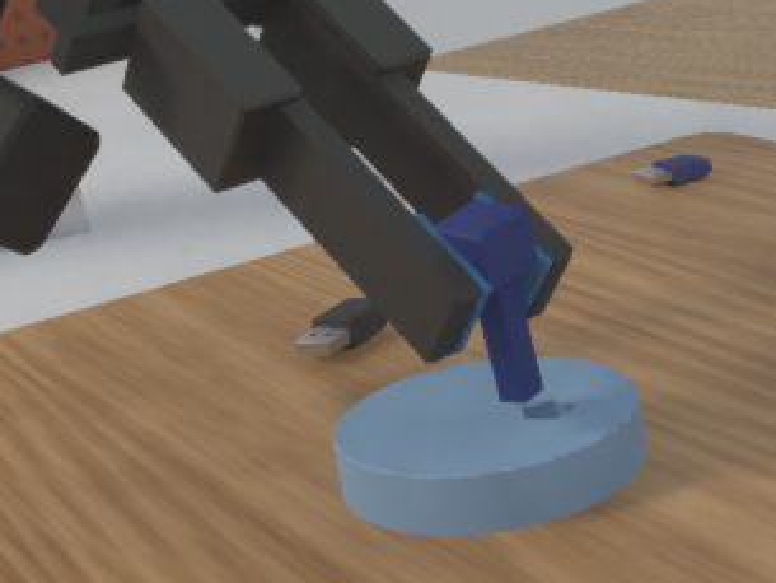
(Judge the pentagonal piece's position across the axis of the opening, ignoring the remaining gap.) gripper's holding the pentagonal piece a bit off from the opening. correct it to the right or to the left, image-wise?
to the right
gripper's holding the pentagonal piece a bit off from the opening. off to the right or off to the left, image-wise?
to the left
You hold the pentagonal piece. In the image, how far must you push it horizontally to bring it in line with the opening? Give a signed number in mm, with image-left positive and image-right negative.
-5.6 mm
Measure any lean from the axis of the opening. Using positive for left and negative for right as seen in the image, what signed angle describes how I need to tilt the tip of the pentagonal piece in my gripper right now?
5°
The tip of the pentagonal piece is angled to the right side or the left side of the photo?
It is angled to the right side.
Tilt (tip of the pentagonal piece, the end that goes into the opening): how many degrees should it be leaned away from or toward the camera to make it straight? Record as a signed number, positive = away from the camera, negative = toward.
-10°
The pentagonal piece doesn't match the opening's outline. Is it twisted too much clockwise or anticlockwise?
clockwise
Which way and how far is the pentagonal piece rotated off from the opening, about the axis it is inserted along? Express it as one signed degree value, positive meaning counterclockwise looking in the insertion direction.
-11°
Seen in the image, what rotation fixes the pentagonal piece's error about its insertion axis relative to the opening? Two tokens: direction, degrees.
anticlockwise 11
